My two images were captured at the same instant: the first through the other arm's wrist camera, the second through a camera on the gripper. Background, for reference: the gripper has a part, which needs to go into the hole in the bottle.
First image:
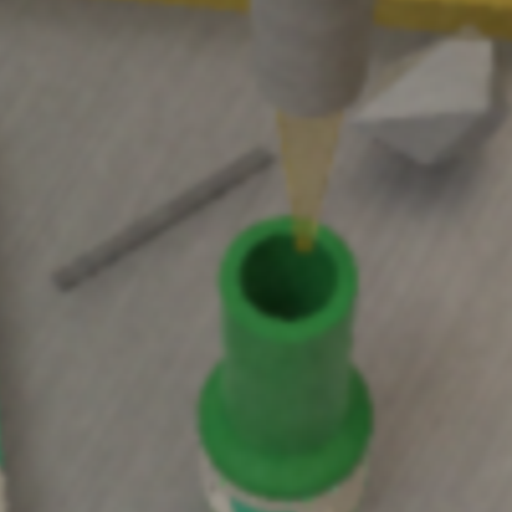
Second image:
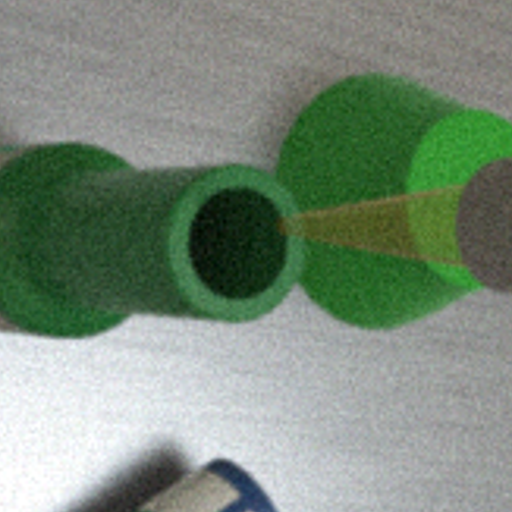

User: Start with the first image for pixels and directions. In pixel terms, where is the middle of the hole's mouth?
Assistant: (288, 276)
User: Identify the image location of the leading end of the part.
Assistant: (304, 245)
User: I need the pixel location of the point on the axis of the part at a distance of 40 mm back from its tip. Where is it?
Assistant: (311, 66)
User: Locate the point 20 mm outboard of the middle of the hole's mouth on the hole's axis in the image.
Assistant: (290, 199)
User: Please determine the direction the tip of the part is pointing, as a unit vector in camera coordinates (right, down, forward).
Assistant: [0.01, 0.31, 0.95]
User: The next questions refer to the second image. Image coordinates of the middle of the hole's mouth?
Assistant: (239, 243)
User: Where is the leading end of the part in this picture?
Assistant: (283, 225)
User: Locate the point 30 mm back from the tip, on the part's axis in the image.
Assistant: (445, 225)
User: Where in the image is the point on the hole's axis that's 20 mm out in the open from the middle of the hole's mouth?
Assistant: (333, 244)
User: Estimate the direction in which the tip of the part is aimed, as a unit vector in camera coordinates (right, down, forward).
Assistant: [-0.67, 0.00, 0.75]
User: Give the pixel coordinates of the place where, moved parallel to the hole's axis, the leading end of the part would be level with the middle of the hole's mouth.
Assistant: (239, 225)
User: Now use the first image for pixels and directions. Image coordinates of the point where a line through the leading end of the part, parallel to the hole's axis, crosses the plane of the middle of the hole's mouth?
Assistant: (303, 281)
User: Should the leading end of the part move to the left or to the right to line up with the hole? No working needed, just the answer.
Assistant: Left
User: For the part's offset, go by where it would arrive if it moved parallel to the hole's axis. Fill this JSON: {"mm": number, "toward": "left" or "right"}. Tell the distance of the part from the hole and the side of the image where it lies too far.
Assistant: {"mm": 2.0, "toward": "right"}
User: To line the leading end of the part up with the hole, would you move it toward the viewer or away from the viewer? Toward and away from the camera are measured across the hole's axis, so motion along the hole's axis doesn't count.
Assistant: Away
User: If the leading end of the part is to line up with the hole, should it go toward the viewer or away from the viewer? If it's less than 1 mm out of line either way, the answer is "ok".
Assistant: ok
